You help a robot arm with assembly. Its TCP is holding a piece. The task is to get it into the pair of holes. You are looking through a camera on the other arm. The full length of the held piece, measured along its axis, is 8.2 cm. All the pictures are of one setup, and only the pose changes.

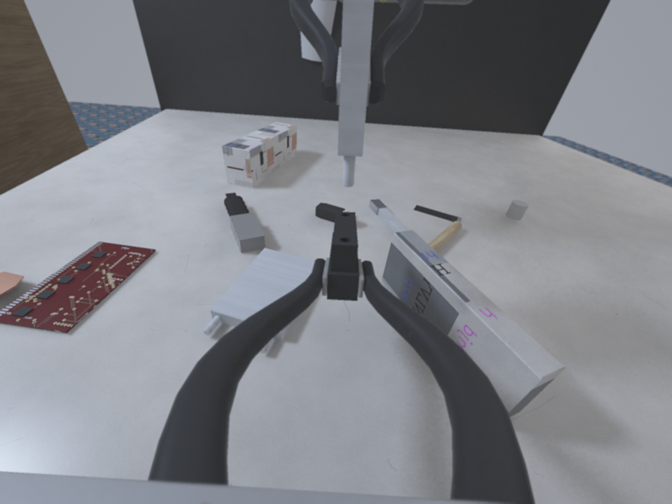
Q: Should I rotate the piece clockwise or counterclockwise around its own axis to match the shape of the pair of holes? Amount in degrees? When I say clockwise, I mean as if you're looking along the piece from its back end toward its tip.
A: 0.0°
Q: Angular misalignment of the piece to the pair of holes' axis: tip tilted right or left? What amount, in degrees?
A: 0.0°
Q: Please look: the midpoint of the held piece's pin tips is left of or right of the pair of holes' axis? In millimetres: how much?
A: 0.0 mm
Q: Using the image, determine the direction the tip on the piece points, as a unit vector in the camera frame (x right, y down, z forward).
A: [-0.04, 0.90, 0.44]

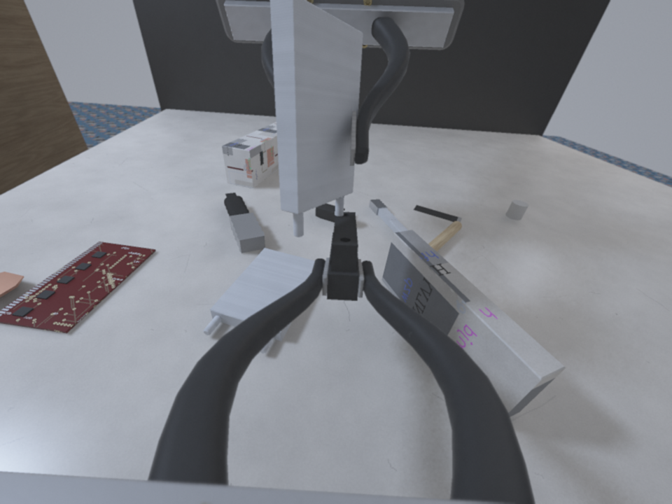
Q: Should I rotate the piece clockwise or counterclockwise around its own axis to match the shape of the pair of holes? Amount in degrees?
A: 29.5° counterclockwise
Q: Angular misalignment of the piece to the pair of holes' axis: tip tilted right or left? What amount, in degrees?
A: 0.0°
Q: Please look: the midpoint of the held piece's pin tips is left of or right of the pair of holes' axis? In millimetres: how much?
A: 12.2 mm left
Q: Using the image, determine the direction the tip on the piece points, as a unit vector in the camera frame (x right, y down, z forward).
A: [-0.04, 0.90, 0.44]

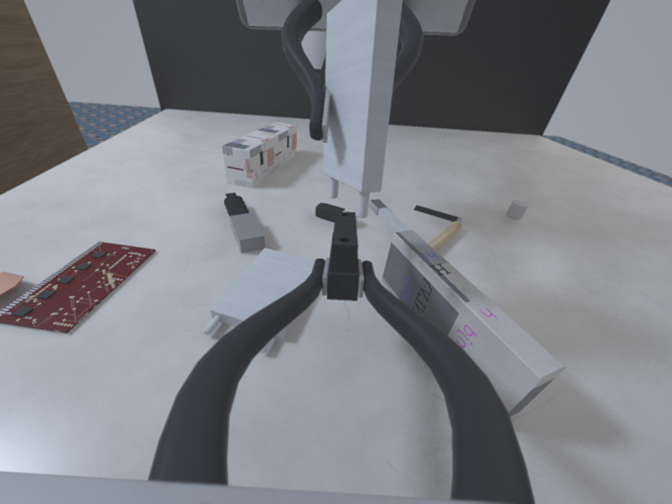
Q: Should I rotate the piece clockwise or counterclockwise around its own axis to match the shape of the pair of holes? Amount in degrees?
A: 23.9° clockwise
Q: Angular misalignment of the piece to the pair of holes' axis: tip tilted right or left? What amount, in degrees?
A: 0.4° left
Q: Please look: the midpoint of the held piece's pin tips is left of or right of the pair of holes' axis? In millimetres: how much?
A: 0.1 mm right
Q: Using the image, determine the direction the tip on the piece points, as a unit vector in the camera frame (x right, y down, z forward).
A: [-0.04, 0.91, 0.42]

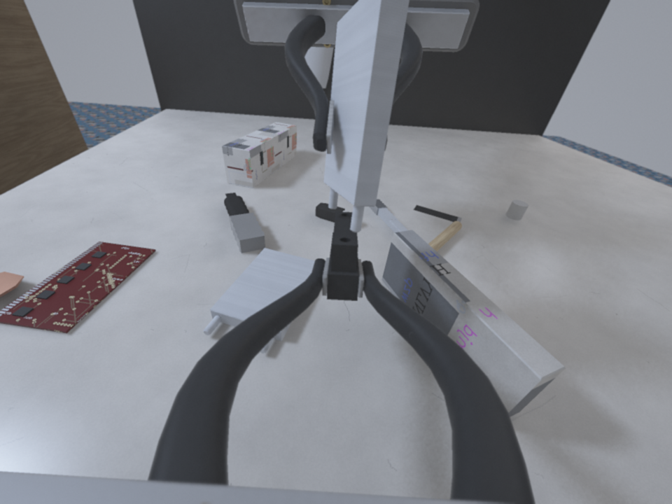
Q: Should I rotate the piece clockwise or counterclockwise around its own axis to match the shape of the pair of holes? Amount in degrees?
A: 18.8° clockwise
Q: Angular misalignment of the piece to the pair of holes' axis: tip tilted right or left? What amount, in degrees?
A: 3.8° left
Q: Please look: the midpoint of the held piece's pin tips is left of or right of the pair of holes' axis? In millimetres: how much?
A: 1.5 mm left
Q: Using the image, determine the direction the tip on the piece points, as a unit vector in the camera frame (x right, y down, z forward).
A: [-0.10, 0.91, 0.40]

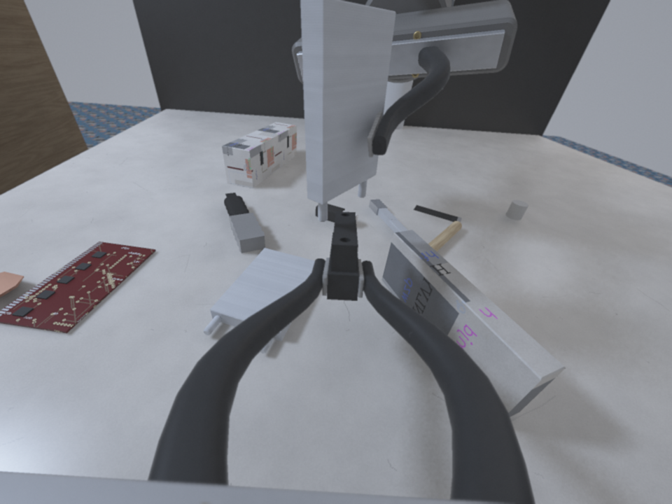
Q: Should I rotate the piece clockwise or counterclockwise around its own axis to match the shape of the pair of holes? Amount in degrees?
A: 34.9° counterclockwise
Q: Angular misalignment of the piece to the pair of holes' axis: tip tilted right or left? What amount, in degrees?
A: 0.2° left
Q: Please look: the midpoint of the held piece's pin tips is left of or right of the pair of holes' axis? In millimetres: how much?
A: 1.4 mm left
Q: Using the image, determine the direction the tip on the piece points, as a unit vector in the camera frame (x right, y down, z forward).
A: [-0.03, 0.80, 0.60]

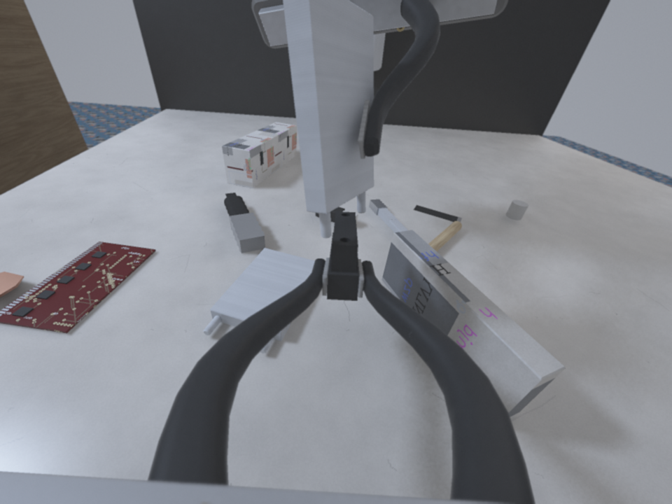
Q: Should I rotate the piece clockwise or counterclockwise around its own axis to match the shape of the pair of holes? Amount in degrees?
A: 27.6° counterclockwise
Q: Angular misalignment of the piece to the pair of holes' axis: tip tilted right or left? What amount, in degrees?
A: 5.7° right
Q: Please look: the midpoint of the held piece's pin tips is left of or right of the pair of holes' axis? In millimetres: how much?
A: 0.2 mm right
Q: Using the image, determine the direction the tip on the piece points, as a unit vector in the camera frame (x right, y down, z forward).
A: [0.06, 0.90, 0.43]

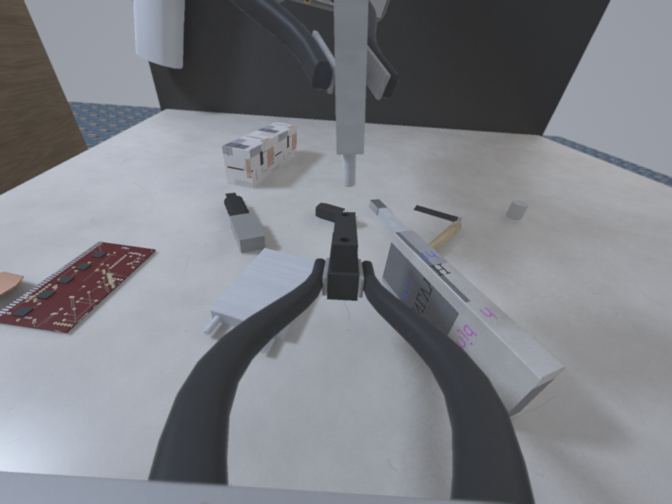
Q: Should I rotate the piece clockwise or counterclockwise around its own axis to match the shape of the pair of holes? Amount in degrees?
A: 1.9° clockwise
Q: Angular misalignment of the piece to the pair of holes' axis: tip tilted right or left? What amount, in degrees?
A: 3.0° right
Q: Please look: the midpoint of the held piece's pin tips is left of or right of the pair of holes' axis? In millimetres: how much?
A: 0.2 mm left
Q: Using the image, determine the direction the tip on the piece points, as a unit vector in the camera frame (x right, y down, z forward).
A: [0.02, 0.87, 0.50]

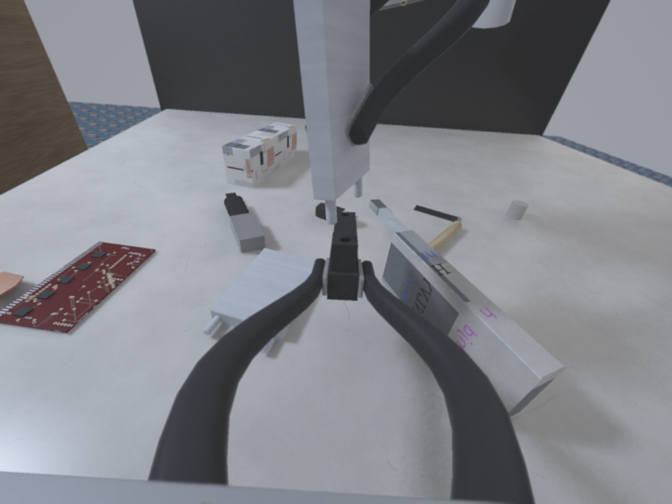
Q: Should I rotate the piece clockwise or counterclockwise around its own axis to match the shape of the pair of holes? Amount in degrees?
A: 20.6° counterclockwise
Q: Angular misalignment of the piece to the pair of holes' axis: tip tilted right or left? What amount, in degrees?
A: 5.2° right
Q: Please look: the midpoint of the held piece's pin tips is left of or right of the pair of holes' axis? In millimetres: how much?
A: 0.0 mm
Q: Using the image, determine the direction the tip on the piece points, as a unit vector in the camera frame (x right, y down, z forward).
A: [0.06, 0.86, 0.50]
